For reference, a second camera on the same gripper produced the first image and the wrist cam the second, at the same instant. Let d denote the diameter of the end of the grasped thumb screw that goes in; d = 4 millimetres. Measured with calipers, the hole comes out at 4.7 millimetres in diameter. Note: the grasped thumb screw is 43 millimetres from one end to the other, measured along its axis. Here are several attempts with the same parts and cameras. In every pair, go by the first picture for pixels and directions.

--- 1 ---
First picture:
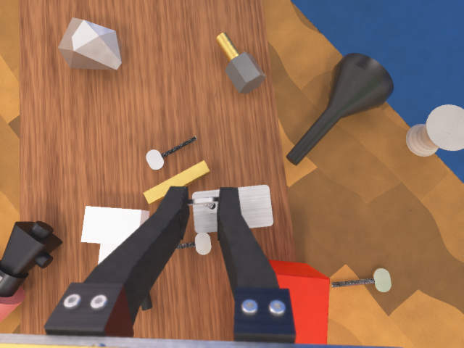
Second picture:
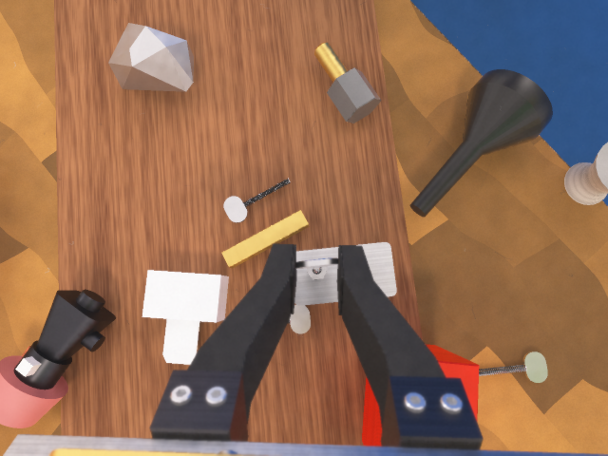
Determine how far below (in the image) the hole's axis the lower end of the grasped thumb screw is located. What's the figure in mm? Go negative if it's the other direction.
0
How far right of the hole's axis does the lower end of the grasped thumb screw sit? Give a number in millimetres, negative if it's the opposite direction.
0
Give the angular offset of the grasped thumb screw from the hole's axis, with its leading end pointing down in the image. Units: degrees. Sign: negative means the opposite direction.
0
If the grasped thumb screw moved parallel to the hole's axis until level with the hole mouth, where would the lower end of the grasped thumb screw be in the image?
(212, 205)

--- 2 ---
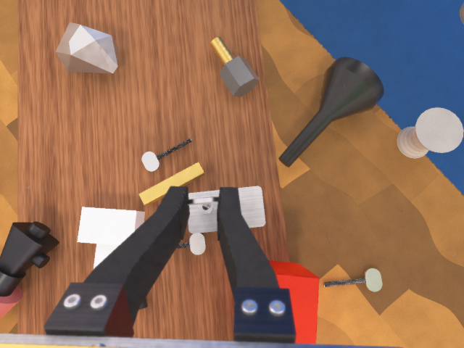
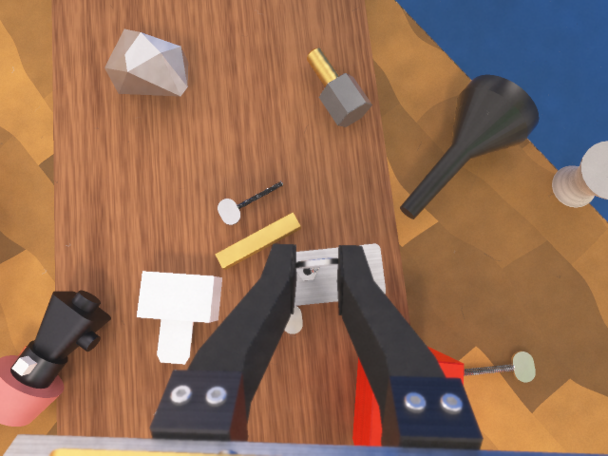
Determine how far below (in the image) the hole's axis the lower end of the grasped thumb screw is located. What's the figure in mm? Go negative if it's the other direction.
0
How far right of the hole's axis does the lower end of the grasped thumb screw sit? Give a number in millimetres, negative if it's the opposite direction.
3
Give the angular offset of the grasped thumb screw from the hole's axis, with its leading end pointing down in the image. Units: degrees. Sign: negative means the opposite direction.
0
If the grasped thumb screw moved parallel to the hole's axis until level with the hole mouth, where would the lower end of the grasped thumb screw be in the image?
(210, 206)

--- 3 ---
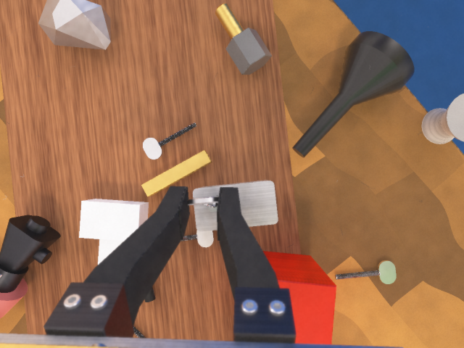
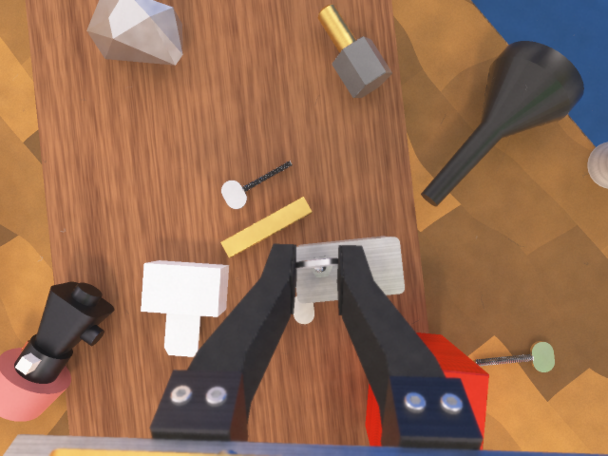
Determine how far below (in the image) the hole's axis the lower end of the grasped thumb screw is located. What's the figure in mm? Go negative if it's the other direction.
1
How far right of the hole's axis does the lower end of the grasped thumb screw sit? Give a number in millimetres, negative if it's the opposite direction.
-1
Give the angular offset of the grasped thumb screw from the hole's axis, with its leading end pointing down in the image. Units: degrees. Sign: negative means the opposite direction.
8
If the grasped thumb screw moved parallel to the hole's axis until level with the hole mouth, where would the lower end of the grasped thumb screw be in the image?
(212, 204)

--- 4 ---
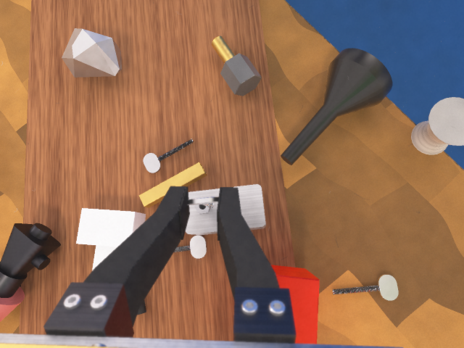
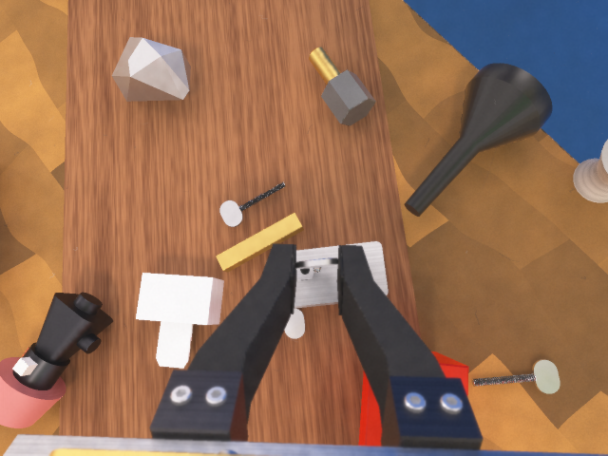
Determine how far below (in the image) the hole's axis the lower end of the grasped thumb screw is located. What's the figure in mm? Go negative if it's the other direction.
0
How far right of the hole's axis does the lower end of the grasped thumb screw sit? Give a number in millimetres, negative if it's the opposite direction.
6
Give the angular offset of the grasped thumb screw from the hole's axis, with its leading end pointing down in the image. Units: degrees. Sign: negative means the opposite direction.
-3
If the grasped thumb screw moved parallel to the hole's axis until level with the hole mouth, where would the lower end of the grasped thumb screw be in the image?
(212, 205)
